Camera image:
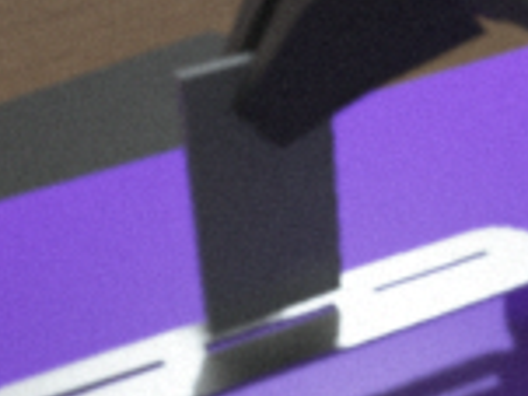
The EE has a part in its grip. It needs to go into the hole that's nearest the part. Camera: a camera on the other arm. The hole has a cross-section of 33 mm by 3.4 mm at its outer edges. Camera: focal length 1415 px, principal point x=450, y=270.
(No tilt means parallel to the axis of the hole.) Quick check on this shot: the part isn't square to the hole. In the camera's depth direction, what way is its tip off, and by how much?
Away from the camera, 2.2°
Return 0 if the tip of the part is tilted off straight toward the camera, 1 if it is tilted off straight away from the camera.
1
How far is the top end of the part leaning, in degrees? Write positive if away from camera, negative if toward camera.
-2.2°
